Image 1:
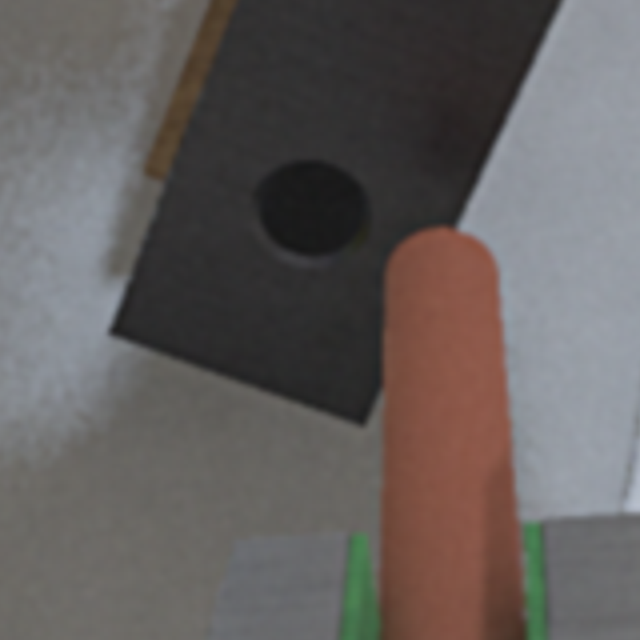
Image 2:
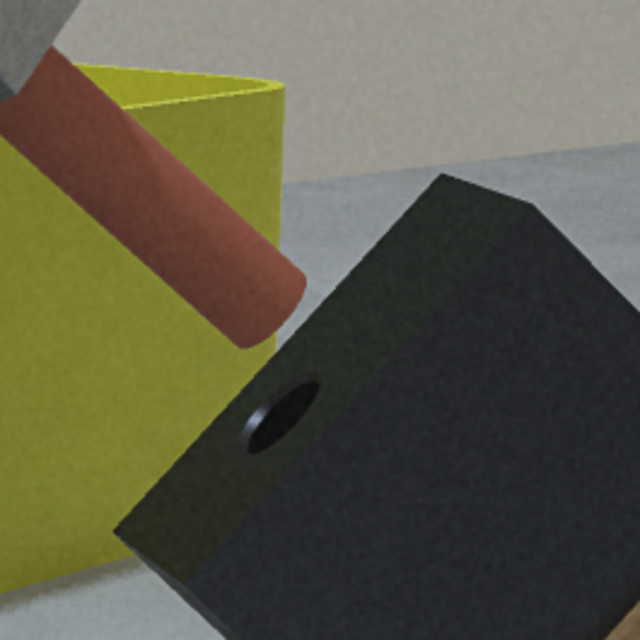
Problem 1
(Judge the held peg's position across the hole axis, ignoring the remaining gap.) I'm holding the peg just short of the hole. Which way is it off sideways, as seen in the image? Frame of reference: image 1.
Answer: Right.

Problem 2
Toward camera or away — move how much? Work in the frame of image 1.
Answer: 3 mm away from the camera.

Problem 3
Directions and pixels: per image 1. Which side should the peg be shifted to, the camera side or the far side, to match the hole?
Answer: The far side, 3 mm.

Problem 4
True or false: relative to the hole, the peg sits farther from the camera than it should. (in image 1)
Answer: False

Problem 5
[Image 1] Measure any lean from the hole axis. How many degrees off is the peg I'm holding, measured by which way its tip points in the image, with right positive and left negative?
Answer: -2.7°

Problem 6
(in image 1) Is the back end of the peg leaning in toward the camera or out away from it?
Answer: away

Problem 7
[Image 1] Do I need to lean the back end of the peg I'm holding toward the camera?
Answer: Yes.

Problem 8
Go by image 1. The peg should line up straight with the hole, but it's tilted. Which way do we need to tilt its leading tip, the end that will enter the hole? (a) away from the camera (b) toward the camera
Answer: a
